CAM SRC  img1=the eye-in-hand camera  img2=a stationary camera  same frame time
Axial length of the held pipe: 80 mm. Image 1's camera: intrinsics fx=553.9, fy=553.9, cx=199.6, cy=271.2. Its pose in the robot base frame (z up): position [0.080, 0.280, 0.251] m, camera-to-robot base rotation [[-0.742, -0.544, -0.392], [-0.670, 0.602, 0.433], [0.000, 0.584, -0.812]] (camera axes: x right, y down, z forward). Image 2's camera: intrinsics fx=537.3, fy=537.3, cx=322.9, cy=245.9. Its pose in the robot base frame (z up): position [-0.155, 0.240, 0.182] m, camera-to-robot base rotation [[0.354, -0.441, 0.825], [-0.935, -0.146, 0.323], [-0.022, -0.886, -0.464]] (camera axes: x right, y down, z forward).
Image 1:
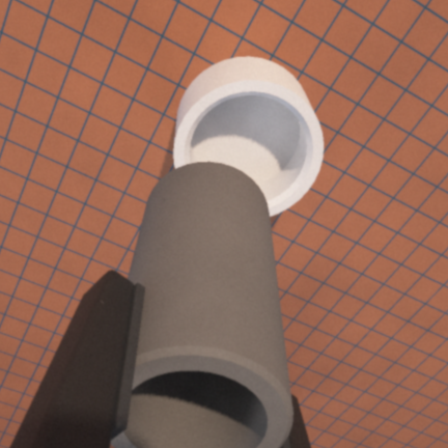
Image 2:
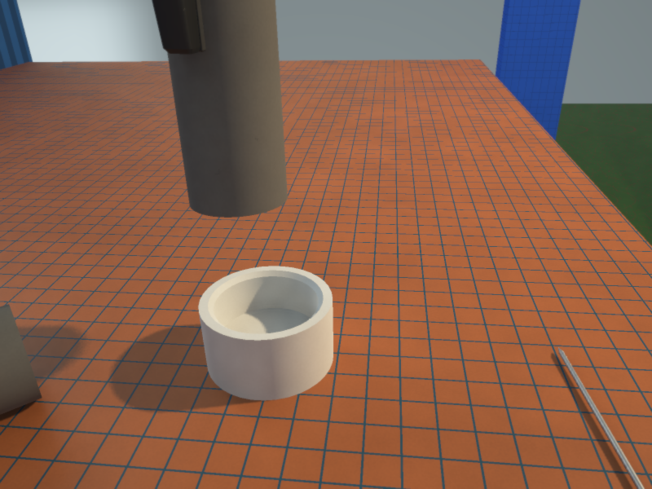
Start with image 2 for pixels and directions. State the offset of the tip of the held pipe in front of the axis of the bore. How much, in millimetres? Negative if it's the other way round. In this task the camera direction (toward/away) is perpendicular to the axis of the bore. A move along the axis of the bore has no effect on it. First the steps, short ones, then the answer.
Image 2: tip at (239, 199), bore at (266, 299)
Image 1: tip at (206, 219), bore at (248, 155)
Let g be the gap along the axis, d the offset away from image 2's camera, and s the offset to the right in image 2
s ≈ -7.1 mm
In image 2 it looks 40.8 mm out along the axis: 0.84 g + 0.54 d + 0.01 s = 40.8
In image 1 it looks -16.0 mm across the axis (right is positive): -0.91 d + 0.41 s = -16.0
Solving: g = 39.4 mm, d = 14.4 mm
Final answer: -14.4

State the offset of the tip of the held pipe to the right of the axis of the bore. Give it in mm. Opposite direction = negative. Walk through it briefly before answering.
Tip at (239, 199), bore at (266, 299)
Gap along the axis ≈ 39.3 mm
Pushed straight in, it lands at (247, 282)
Its miss has a component of 16.8 px to the left
Scale that way ≈ 2.38 px/mm
Offset = 16.8 / 2.38 = 7.1 mm
Final answer: -7.1

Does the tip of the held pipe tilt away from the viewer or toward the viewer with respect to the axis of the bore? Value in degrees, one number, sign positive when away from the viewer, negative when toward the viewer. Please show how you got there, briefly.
Tip at (239, 199)
50 mm back along its center line: (225, 68)
If it were straight, that would be at (225, 69)
The difference has a component of 1.0 px away from the viewer
At about 0.46 px/mm, that's 1.0 / 0.46 = 2.2 mm
Its rear end leans asin(2.2 / 50) = 3° that way, so its tip points toward the viewer
Final answer: -3
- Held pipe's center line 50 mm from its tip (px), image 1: (200, 323)
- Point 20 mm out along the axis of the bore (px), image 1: (252, 180)
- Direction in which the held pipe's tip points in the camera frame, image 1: [0.04, -0.58, 0.82]
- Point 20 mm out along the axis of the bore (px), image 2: (262, 256)
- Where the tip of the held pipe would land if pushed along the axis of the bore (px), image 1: (205, 165)

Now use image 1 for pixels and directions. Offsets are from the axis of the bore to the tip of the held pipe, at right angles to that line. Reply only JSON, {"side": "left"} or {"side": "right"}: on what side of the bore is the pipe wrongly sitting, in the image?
{"side": "left"}

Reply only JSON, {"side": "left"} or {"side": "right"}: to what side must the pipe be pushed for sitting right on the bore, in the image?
{"side": "right"}
